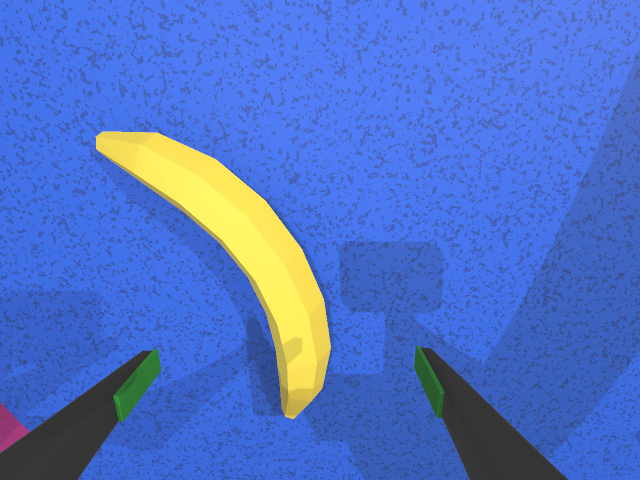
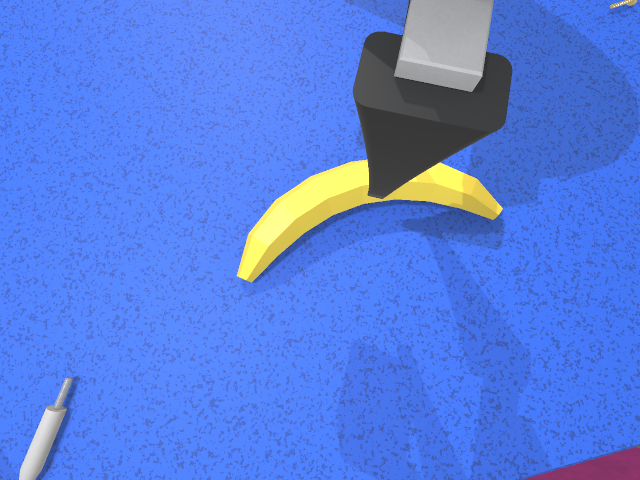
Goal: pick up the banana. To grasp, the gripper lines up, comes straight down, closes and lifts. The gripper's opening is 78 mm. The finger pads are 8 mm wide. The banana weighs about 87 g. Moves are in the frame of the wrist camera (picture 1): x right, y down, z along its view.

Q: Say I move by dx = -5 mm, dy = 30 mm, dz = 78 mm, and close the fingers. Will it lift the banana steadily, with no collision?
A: Yes

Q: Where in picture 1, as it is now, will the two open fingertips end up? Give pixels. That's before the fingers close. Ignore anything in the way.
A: (225, 357) and (362, 356)

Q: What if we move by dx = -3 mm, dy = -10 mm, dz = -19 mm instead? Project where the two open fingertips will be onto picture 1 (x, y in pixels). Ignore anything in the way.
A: (103, 347) and (425, 344)

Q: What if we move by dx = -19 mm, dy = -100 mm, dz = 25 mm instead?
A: (144, 77) and (344, 76)

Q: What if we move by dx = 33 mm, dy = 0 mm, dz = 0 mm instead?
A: (269, 359) and (523, 356)

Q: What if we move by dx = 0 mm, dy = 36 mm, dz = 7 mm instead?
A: (171, 460) and (407, 458)
